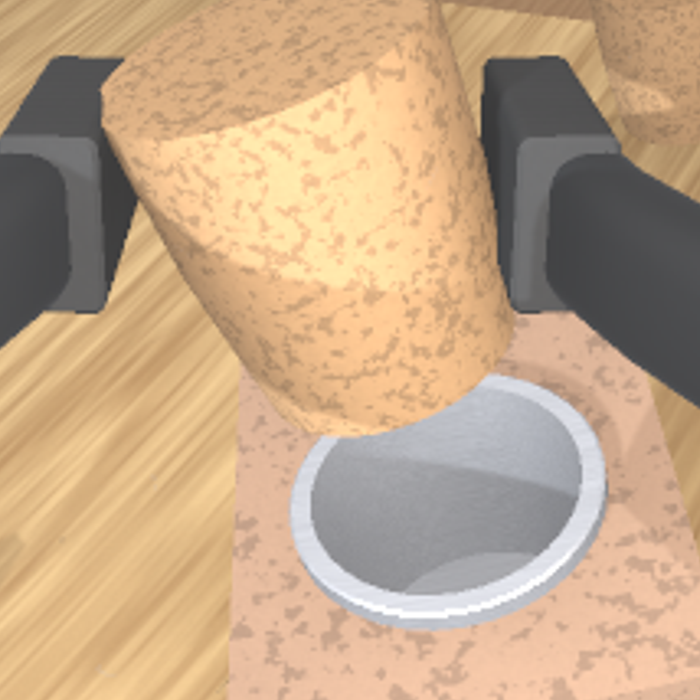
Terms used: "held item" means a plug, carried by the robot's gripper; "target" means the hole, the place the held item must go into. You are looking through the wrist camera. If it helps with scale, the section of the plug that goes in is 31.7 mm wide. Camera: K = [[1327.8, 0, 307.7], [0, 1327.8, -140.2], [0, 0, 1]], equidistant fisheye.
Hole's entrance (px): [444, 484]
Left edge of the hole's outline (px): [311, 519]
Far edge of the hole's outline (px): [418, 392]

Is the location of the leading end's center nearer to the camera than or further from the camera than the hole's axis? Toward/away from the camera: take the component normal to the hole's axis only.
Nearer

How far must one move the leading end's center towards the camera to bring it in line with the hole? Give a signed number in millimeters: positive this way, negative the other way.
-2.4
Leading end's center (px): [389, 349]
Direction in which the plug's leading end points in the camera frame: [0.34, 0.91, 0.23]
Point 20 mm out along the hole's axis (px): [414, 371]
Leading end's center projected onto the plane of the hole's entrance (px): [433, 503]

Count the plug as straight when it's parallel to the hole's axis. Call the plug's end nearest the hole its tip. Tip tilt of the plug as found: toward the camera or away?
As found, the tip is tilted 9° toward the camera.

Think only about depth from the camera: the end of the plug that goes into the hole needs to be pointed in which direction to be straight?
Away from the camera

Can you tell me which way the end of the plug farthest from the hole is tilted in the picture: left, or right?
Left
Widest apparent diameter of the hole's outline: 275 px
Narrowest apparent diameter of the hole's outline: 203 px
